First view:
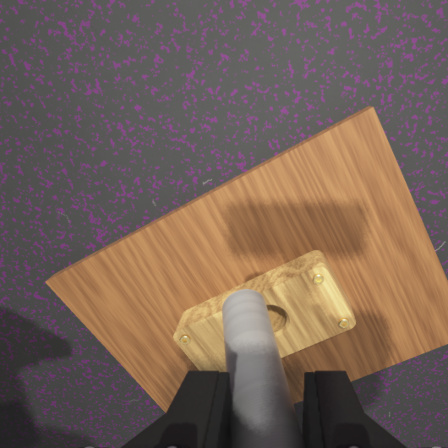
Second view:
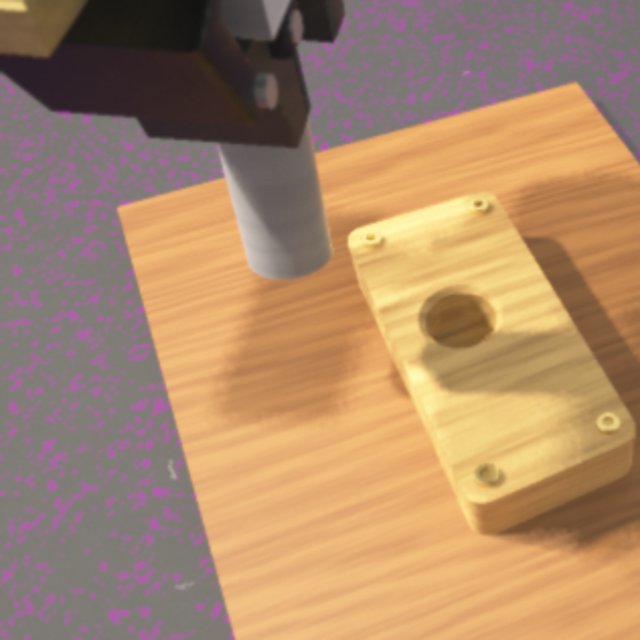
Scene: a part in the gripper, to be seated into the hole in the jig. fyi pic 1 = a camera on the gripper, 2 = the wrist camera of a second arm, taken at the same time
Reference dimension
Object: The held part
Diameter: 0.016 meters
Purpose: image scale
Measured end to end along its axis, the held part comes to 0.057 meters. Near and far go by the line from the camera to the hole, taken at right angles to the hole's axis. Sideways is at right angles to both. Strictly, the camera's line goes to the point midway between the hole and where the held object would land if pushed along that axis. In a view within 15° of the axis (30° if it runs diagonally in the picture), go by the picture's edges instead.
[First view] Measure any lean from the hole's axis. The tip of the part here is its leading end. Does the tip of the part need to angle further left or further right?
Further right
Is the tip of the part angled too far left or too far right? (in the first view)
Too far left
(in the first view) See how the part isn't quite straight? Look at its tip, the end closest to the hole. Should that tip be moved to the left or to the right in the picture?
Right
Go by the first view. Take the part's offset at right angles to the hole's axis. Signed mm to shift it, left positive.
-11.0 mm
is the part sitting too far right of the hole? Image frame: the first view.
no
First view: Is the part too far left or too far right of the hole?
left
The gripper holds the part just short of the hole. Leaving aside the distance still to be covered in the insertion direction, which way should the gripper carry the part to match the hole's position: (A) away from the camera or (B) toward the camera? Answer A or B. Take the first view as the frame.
A
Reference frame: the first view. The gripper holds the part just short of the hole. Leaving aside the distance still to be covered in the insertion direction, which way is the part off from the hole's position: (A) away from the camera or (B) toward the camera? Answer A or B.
B
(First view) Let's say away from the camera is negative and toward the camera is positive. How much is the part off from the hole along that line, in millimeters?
+29.2 mm
